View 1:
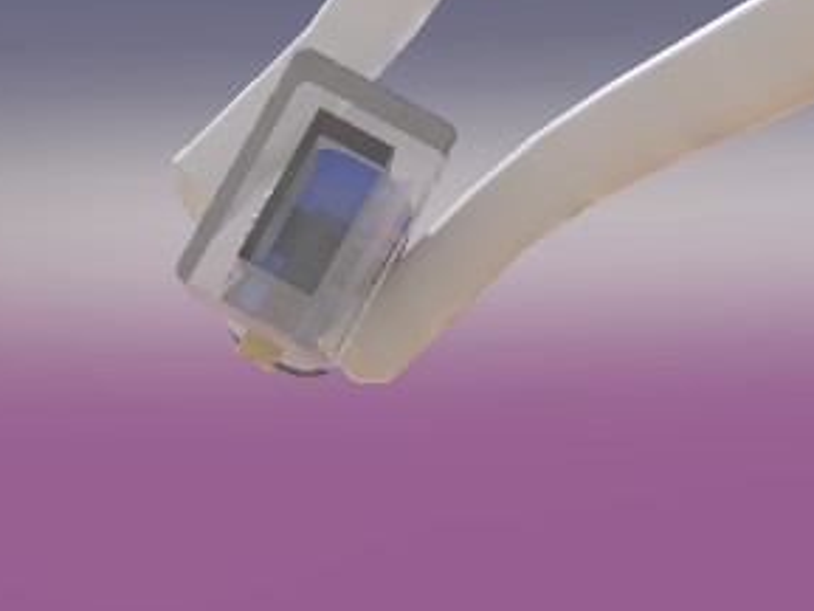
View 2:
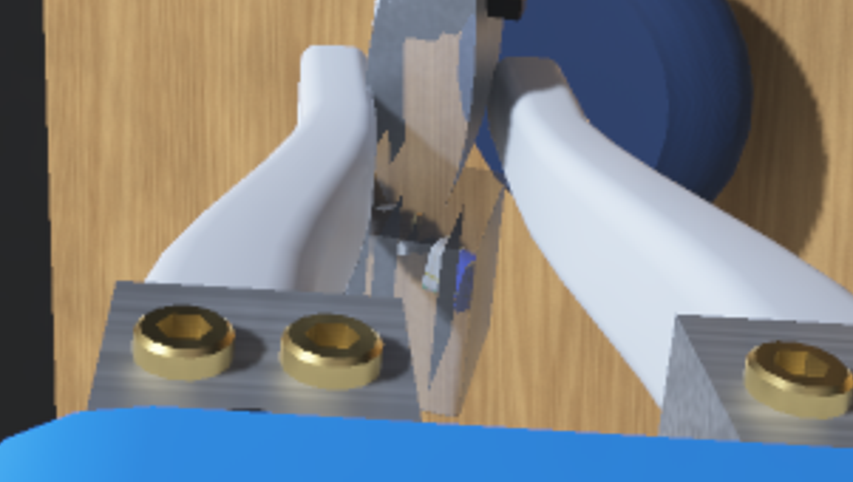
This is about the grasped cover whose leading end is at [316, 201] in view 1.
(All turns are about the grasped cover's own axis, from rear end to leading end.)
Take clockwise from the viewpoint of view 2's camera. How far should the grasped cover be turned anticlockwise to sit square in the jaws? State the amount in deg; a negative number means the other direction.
16
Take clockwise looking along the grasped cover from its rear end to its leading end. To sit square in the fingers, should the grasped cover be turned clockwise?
no
